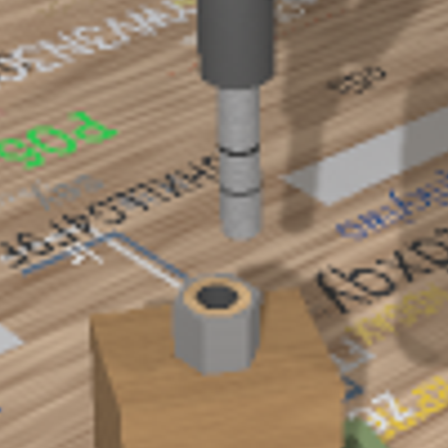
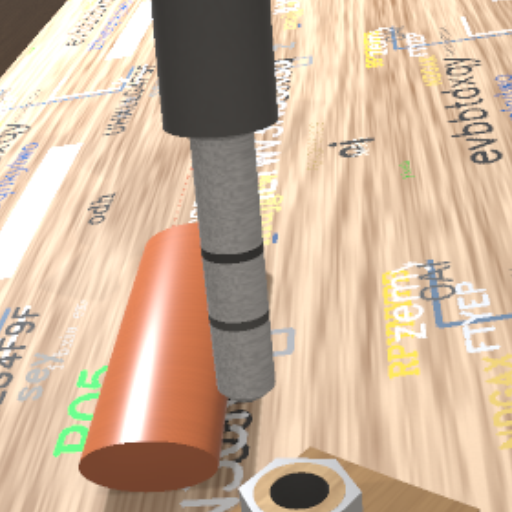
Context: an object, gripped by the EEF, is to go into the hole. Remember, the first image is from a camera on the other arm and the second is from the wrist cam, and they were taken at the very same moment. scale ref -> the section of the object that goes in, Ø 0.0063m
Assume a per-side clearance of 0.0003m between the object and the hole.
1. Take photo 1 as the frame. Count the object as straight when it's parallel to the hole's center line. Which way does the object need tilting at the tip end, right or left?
Left
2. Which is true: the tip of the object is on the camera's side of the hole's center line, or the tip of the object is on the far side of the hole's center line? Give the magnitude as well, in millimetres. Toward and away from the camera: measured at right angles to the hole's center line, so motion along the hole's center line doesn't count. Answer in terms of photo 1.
2.7 mm to the camera's side
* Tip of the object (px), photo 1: (241, 232)
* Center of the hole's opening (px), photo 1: (217, 297)
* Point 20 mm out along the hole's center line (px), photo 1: (217, 194)
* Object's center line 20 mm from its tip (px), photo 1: (238, 126)
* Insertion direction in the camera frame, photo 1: [0.12, 0.83, 0.54]
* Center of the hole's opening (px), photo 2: (299, 490)
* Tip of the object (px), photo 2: (247, 391)
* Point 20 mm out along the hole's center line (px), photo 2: (286, 345)
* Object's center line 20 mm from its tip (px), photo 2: (229, 219)
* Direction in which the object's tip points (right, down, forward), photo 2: [0.06, 0.96, 0.26]
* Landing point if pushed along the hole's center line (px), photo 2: (259, 494)
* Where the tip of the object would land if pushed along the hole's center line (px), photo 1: (240, 306)
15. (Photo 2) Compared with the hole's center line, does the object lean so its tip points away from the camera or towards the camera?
Towards
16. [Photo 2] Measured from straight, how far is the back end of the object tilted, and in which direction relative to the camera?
2.4°, away from the camera
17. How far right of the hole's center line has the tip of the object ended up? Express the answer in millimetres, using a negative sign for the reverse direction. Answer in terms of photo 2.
-4.6
